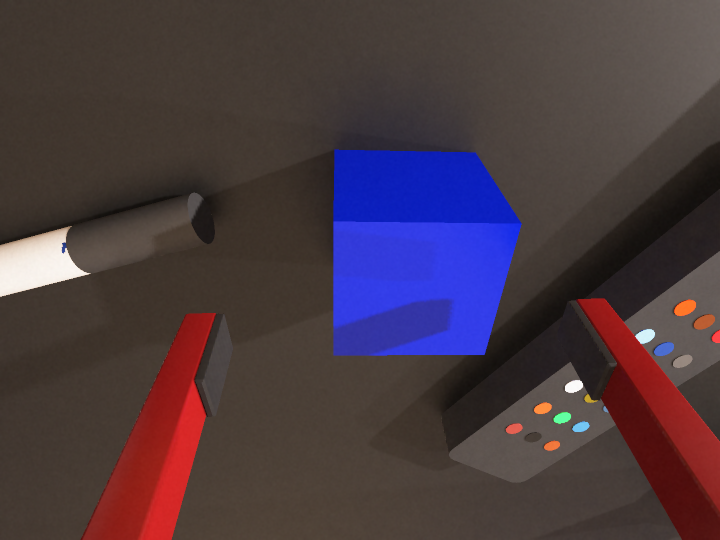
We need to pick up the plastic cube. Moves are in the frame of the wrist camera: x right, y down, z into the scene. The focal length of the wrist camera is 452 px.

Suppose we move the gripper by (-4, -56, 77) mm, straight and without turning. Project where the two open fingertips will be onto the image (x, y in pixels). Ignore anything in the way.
(276, 161) and (465, 155)

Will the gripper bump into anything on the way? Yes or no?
Yes

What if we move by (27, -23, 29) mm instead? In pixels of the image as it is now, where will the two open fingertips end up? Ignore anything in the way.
(352, 236) and (608, 228)

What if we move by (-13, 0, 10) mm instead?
(189, 325) and (491, 313)

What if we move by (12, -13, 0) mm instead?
(284, 272) and (615, 260)

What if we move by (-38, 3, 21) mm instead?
(111, 332) and (387, 321)

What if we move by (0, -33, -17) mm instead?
(202, 161) and (601, 149)

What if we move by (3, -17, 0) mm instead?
(241, 255) and (573, 244)
